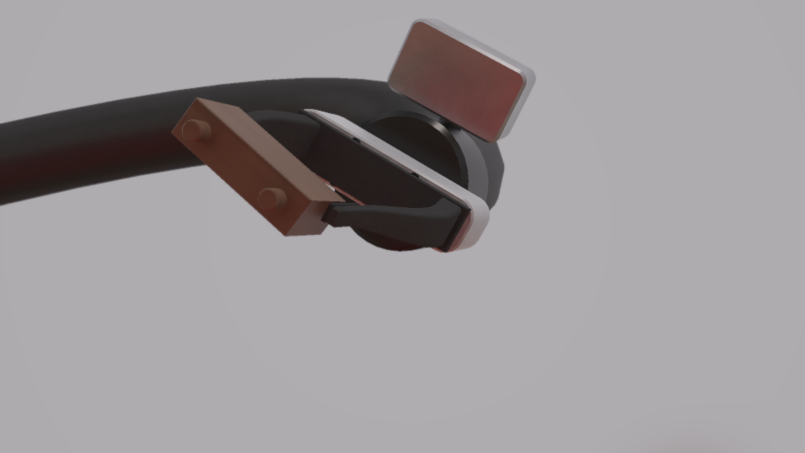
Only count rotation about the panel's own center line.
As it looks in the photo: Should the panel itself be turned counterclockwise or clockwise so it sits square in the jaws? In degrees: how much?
counterclockwise, 9°
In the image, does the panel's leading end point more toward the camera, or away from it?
toward
